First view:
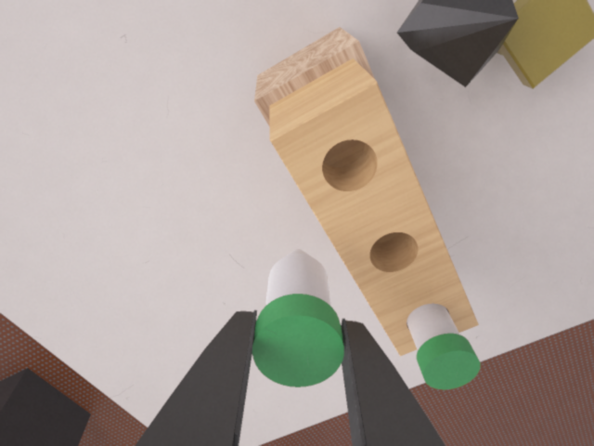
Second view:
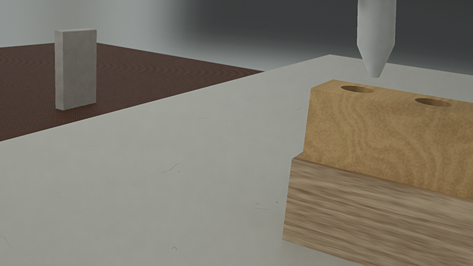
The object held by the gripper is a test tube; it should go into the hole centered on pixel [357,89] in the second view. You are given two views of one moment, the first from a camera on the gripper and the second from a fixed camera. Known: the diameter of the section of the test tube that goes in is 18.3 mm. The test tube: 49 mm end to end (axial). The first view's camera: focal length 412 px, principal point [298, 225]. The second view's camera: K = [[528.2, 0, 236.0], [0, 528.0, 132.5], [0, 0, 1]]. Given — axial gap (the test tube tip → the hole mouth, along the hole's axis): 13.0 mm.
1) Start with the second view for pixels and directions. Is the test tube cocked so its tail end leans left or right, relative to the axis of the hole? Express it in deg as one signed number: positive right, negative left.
-7.2

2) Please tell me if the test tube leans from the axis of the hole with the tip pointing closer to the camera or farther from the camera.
Closer

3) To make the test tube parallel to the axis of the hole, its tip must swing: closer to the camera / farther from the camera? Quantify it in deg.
1.8 degrees farther

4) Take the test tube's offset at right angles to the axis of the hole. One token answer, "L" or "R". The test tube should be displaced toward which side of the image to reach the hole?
L

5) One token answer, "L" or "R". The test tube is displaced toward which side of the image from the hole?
R

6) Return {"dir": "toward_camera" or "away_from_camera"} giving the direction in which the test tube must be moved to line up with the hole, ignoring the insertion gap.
{"dir": "away_from_camera"}
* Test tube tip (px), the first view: [298, 254]
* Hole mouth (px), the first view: [349, 166]
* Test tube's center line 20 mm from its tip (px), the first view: [298, 286]
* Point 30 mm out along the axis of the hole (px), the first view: [367, 208]
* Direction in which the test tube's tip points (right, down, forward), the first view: [0.00, -0.42, 0.91]
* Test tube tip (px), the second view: [374, 77]
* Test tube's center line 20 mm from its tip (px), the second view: [375, 37]
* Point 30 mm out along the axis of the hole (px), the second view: [365, 36]
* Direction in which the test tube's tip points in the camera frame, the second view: [0.03, 0.97, 0.22]
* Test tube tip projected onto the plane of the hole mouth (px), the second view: [370, 102]
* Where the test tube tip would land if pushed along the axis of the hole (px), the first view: [296, 234]
